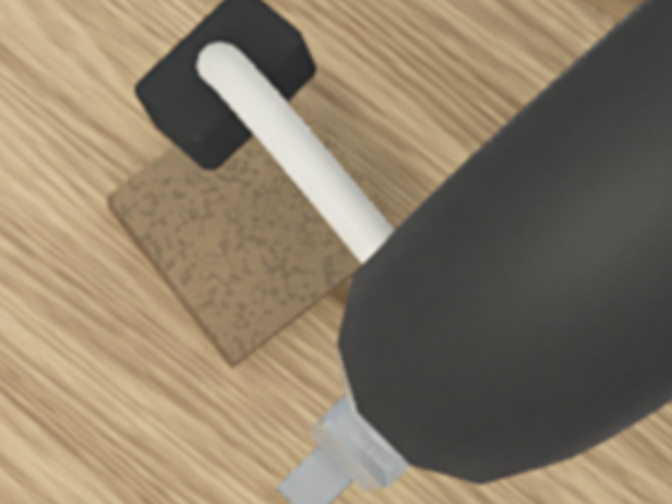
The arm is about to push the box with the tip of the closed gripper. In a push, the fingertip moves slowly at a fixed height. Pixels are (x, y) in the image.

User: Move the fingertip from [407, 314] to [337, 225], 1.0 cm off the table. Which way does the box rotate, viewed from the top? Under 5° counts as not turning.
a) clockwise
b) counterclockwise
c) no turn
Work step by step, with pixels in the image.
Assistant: In the image, it goes mostly up.
The center of mass is at [253, 219].
The push's line passes right of the center of mass.
Pushing up, right of the center of mass, turns it counterclockwise.
Answer: b
